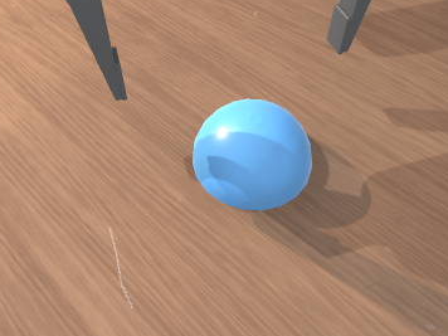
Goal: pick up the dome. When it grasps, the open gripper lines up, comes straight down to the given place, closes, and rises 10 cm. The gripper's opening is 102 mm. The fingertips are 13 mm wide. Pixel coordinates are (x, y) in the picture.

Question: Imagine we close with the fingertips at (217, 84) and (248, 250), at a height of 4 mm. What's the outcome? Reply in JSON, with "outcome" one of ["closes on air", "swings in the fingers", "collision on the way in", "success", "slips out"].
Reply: {"outcome": "success"}
